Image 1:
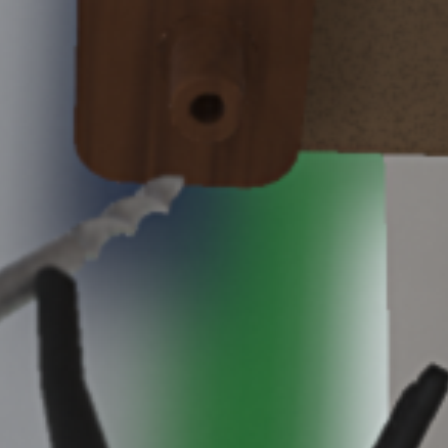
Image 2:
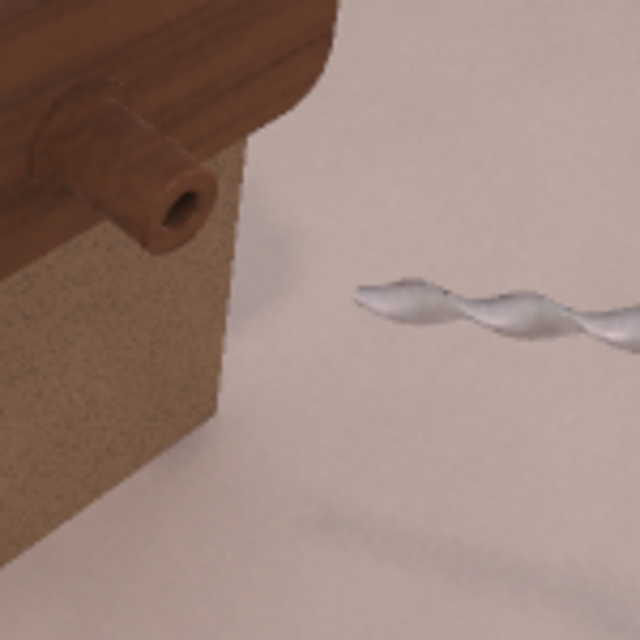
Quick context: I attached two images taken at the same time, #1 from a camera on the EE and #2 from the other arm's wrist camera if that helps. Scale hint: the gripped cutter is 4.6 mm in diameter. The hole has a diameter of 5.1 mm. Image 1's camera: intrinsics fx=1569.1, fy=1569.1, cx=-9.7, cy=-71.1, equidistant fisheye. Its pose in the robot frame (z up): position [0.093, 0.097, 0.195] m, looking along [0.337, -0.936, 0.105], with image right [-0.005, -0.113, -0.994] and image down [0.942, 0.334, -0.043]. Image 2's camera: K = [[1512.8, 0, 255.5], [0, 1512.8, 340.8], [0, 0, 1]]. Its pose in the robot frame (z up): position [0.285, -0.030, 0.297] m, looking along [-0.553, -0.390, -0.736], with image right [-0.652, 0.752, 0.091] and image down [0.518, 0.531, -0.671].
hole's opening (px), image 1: (208, 110)
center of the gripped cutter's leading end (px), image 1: (171, 189)
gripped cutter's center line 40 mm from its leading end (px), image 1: (40, 270)
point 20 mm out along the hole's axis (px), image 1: (209, 184)
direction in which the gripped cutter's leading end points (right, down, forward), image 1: [0.45, -0.07, 0.89]
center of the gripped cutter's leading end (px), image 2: (362, 295)
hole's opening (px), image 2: (183, 213)
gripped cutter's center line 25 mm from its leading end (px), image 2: (609, 325)
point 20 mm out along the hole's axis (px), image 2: (318, 316)
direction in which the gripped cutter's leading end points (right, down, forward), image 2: [-0.86, -0.12, 0.49]
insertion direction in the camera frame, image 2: [-0.71, -0.56, 0.42]
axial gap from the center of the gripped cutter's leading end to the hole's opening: 23.8 mm
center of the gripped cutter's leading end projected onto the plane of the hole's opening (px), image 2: (196, 172)
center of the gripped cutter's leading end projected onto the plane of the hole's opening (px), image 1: (173, 99)
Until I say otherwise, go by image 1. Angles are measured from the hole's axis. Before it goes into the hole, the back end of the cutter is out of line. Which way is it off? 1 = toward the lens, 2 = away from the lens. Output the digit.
1
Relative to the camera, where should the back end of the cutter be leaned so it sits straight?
Away from the camera
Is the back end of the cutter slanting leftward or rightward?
It slants leftward.
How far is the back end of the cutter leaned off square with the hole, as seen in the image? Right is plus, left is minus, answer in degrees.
-20°
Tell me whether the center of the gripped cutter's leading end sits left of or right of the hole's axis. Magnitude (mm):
left, 5.0 mm
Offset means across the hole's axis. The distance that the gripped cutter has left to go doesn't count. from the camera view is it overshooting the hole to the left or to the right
to the left
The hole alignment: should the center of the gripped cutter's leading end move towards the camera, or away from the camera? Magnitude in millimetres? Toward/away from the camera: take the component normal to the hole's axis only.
away, 1.8 mm
